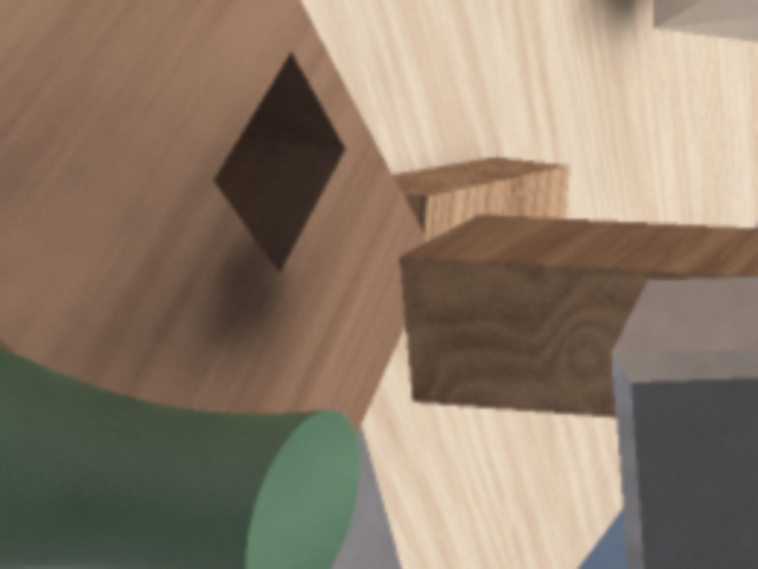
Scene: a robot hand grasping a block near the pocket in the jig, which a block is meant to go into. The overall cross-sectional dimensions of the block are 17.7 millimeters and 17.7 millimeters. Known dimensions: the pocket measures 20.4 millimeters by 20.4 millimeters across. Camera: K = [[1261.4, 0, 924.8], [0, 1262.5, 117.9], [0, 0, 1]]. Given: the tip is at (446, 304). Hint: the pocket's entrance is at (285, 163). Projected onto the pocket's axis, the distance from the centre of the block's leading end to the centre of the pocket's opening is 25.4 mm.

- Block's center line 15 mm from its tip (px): (562, 311)
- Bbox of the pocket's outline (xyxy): [212, 50, 346, 274]
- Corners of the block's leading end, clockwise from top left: (398, 256), (478, 214), (488, 345), (411, 402)
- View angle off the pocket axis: 60°
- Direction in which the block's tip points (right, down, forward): [-0.99, -0.03, 0.16]
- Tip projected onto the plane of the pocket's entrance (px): (246, 278)
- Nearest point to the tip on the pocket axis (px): (479, 187)
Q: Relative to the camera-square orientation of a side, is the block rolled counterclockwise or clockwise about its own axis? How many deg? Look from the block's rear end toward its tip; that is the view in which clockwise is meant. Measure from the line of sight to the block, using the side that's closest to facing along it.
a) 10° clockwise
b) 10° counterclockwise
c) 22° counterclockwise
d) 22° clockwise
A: c
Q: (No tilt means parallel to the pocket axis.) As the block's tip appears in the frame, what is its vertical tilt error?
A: Tip tilted down
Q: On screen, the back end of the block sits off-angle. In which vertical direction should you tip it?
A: Down
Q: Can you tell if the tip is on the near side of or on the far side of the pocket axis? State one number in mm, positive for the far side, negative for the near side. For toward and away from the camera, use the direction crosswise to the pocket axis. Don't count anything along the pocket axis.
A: -3.4
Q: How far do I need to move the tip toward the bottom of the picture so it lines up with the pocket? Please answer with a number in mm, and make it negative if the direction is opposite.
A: -14.7
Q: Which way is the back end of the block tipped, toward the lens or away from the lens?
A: Toward the lens
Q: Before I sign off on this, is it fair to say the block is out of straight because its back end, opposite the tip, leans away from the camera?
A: No
